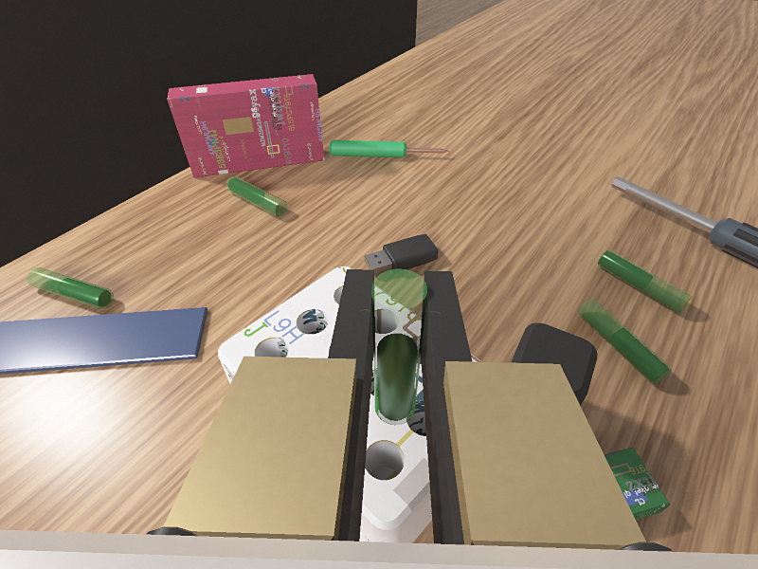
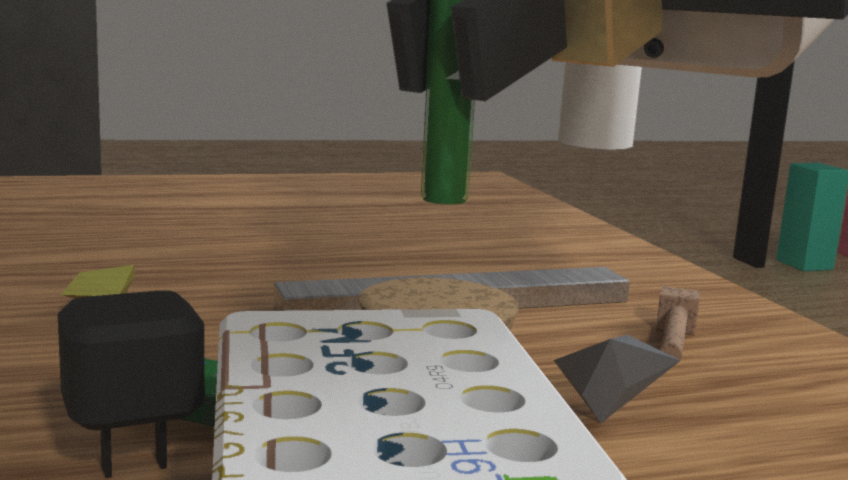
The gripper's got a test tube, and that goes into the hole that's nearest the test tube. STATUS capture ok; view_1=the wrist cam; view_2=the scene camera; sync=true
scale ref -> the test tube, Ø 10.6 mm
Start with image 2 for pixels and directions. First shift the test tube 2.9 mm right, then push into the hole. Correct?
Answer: Yes. It's already straight, so go ahead.
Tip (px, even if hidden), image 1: (395, 407)
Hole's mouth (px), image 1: (384, 459)
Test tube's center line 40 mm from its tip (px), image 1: (398, 307)
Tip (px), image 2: (444, 199)
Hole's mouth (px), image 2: (449, 329)
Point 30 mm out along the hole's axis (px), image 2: (457, 199)
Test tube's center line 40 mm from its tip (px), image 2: (455, 12)
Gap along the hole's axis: 29.5 mm
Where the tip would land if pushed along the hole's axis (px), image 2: (436, 327)
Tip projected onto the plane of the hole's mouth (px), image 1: (393, 456)
